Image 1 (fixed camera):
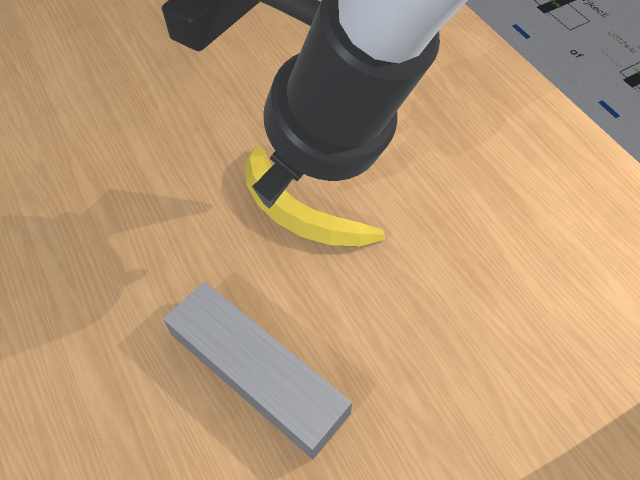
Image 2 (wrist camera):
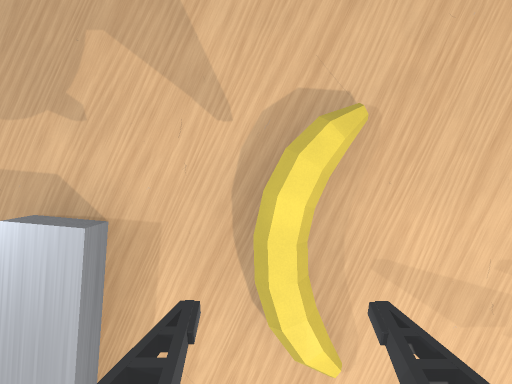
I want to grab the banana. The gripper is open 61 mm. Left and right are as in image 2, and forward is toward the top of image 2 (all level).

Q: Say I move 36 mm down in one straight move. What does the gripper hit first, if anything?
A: Nothing
